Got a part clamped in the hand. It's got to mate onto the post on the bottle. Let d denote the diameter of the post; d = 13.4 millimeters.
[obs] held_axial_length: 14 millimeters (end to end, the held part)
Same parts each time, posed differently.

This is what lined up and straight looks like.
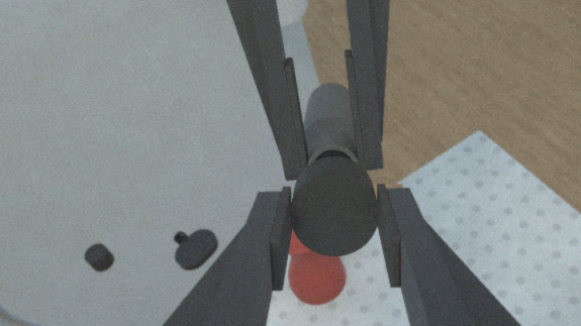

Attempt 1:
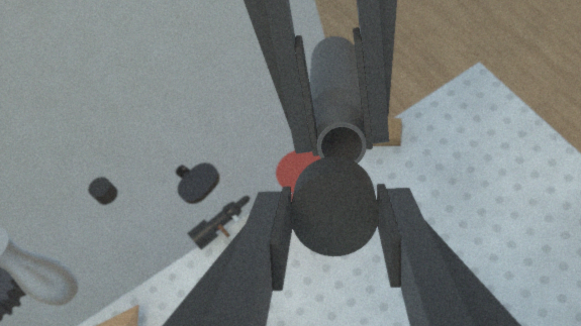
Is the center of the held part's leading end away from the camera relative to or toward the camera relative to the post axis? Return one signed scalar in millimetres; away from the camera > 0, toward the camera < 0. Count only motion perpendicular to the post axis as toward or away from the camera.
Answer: -0.2
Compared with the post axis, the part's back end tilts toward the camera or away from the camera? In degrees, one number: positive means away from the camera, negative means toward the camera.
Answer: -8

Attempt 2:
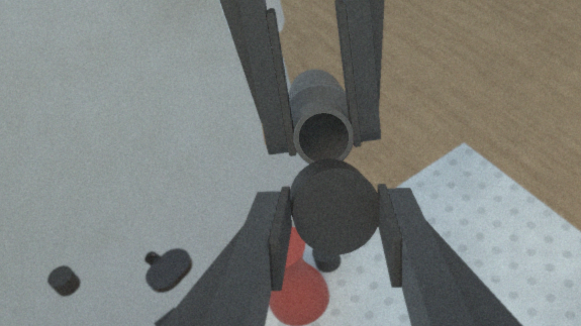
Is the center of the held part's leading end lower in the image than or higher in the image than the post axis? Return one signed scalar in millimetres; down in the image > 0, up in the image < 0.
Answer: 13.5
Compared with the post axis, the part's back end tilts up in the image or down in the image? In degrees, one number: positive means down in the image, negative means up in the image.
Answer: -3

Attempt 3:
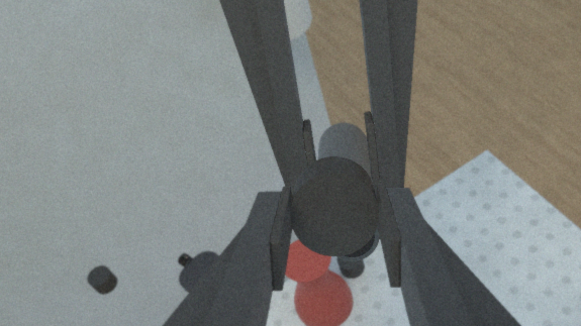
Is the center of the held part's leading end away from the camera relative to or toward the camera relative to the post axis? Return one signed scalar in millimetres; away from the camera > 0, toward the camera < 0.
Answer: -14.2
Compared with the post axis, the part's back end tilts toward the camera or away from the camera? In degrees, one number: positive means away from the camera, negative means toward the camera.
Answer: 0

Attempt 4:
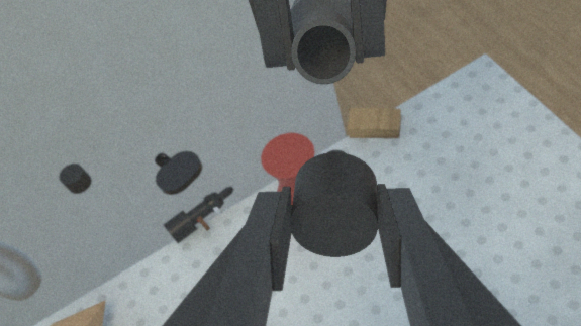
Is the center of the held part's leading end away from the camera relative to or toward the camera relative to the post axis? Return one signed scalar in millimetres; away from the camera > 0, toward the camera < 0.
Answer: 28.3
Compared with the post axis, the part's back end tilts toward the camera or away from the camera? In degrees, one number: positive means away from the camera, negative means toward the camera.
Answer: 18

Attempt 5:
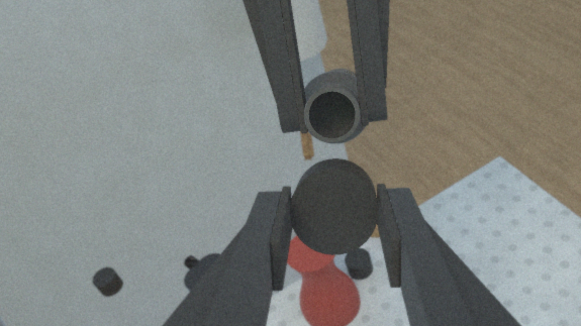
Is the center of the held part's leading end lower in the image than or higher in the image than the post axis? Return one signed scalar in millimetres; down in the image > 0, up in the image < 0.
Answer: 17.6
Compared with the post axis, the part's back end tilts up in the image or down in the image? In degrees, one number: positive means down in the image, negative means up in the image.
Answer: 0

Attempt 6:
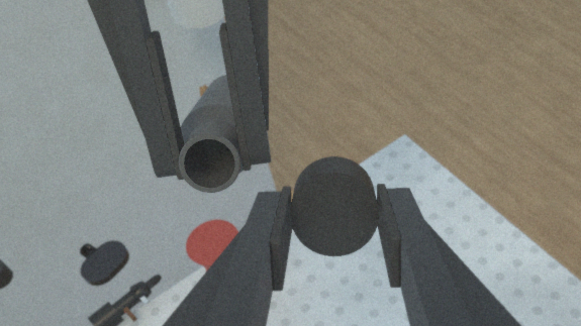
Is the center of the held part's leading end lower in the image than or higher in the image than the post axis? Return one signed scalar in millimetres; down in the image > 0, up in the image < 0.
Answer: 7.5
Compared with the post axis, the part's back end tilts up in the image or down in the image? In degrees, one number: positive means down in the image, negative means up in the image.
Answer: 1

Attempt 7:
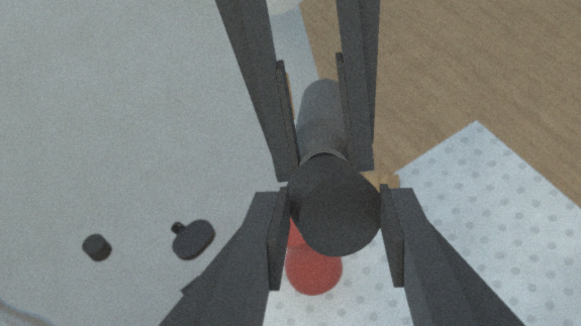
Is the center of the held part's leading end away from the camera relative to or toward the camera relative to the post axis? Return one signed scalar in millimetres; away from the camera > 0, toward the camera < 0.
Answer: -1.8
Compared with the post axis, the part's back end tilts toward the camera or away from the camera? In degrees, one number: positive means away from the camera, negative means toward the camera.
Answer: 2
